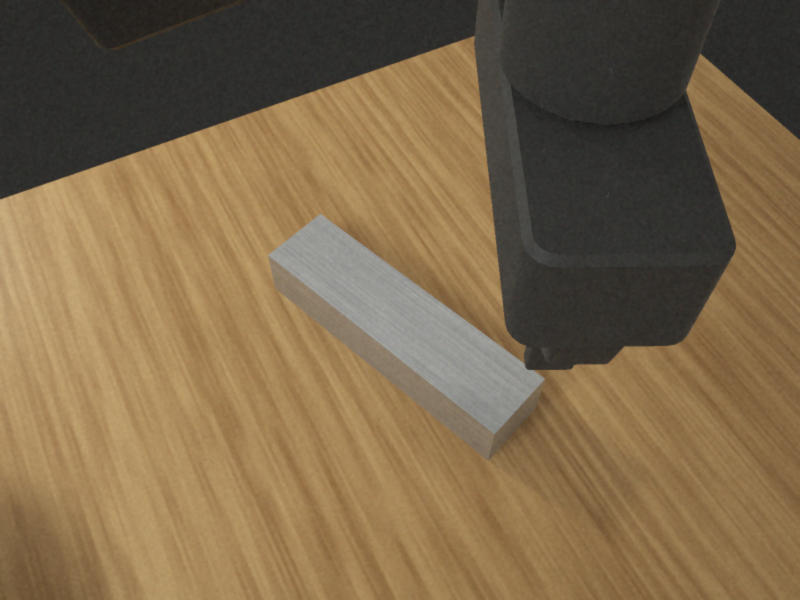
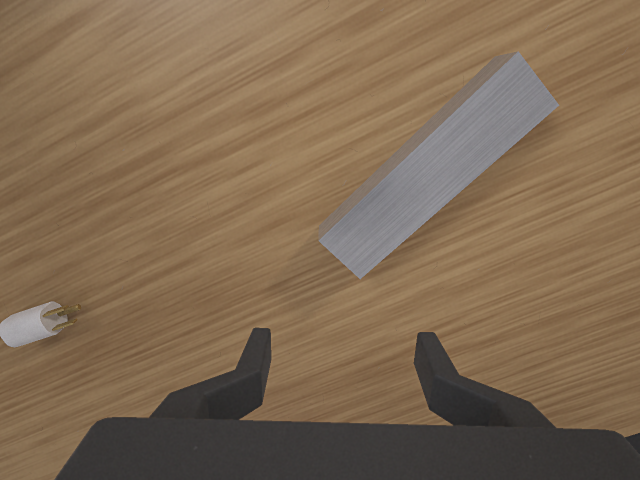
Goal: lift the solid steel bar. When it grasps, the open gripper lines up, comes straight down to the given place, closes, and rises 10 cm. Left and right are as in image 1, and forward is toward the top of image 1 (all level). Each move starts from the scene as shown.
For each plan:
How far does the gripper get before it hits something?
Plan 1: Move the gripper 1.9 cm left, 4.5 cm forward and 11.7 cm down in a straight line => About 11.5 cm
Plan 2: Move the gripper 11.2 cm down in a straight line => About 10.6 cm
